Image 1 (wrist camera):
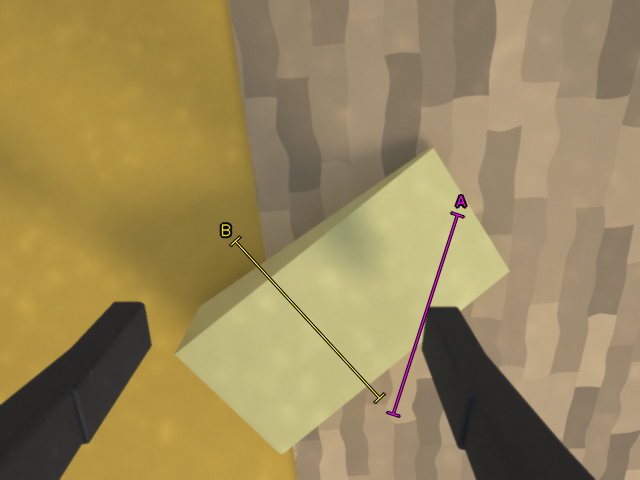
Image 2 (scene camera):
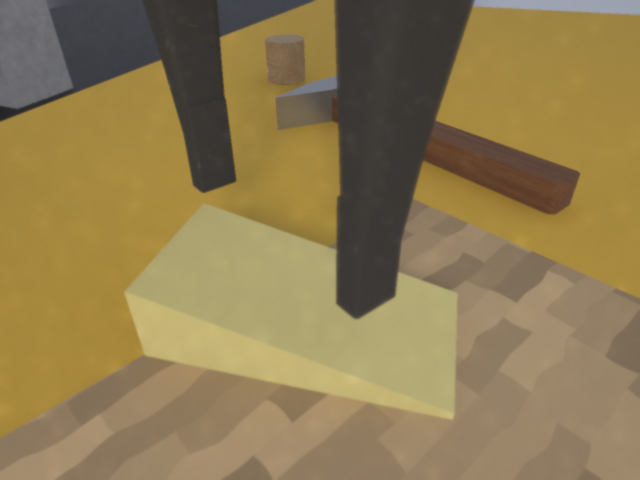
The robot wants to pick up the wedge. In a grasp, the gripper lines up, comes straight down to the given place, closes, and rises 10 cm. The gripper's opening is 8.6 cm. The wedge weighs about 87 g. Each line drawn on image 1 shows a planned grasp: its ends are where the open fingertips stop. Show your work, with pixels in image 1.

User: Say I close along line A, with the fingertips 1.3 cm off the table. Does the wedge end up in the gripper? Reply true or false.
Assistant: Open fingertips: (393, 414) and (457, 214)
Way in: clear.
The fingers overlap it by 0.3 cm from their tips.
They meet a corner or a slope.
That's too steep for friction to hold.
Answer: false
